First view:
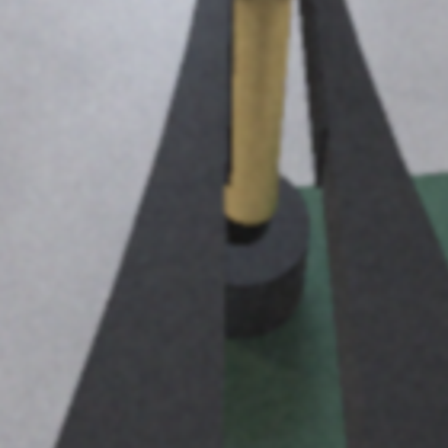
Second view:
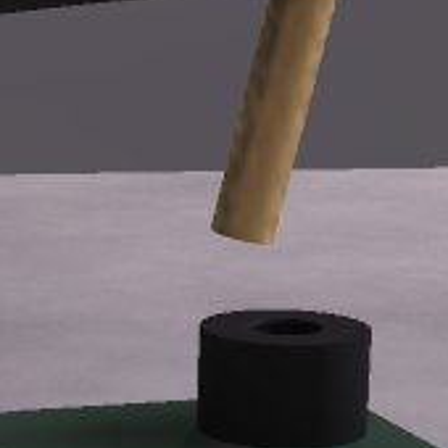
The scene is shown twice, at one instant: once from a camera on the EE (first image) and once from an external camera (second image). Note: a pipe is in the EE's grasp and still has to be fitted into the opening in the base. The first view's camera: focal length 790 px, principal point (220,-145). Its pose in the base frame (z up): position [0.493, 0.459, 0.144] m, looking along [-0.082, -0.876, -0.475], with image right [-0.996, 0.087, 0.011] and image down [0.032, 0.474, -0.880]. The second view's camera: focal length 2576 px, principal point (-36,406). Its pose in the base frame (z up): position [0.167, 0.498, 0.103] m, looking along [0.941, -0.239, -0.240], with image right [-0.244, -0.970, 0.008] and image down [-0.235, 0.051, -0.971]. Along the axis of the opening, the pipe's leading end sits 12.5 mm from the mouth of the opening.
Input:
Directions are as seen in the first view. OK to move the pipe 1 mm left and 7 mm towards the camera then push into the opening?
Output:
Not yet. That move goes the wrong way. Tilt the pipe's upper end 12 degrees towards the camera, pivoting on its tip. Shift the pipe 1 mm left and 7 mm away from the camera. Then guide it straight in.
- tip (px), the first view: (248,201)
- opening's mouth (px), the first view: (240,218)
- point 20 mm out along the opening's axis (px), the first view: (243,129)
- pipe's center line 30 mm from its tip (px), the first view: (261,18)
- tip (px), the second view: (241,236)
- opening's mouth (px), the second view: (285,326)
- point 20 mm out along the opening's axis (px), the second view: (291,177)
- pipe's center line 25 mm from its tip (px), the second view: (289,49)
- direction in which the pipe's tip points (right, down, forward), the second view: [-0.22, 0.95, 0.24]
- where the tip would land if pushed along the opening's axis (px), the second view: (238,329)
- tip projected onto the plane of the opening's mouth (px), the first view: (246,255)
